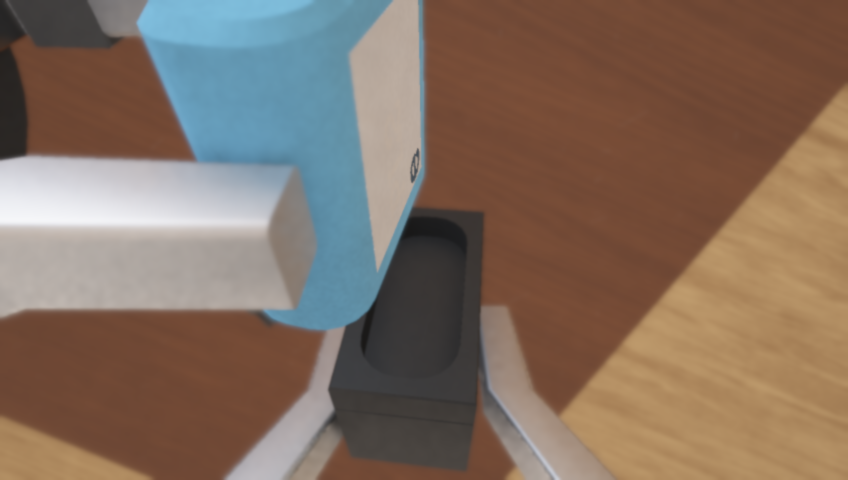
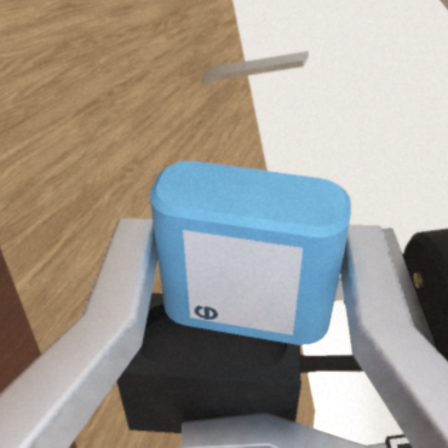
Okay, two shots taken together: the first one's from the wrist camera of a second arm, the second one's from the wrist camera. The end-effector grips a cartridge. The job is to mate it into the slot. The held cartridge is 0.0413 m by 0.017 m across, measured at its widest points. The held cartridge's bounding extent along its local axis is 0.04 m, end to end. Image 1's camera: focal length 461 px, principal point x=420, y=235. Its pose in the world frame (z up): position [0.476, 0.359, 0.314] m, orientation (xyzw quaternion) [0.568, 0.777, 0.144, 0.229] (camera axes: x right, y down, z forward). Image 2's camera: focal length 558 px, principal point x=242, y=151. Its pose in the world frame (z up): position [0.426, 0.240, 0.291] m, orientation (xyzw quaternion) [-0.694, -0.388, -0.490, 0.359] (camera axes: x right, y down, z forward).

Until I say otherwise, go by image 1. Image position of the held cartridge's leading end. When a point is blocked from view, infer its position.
x=353, y=227
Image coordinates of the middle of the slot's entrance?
x=418, y=284
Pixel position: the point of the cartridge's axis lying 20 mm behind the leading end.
x=335, y=120
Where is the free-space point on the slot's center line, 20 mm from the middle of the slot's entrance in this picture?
x=416, y=218
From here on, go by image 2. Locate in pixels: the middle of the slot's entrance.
x=212, y=334
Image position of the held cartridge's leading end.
x=247, y=308
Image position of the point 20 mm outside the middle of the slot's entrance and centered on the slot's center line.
x=210, y=292
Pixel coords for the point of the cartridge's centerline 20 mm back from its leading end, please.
x=248, y=255
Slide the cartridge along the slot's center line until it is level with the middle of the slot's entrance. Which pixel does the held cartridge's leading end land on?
x=245, y=365
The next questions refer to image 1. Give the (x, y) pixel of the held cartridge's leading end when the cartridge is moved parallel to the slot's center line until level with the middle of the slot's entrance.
x=368, y=320
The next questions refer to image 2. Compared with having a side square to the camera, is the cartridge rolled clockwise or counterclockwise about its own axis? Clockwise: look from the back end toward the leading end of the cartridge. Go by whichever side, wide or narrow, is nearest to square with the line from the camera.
clockwise
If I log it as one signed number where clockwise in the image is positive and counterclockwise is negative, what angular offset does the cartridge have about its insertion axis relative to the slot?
7°
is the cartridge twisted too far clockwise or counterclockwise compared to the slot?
clockwise
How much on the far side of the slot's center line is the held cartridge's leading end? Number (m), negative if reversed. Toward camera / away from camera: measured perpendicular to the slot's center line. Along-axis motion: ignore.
-0.0100
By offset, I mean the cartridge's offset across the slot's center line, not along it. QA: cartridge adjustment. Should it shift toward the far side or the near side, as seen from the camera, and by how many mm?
Far side, 10.0 mm
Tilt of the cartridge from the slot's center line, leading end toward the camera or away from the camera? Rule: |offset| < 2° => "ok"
ok
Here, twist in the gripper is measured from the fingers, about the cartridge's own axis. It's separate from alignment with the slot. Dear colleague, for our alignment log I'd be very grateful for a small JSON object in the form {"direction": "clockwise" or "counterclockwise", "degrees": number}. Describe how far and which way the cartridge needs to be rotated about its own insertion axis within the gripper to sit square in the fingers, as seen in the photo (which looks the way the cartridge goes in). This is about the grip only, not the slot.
{"direction": "counterclockwise", "degrees": 9}
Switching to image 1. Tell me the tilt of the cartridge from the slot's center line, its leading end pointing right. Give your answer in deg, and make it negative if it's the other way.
0
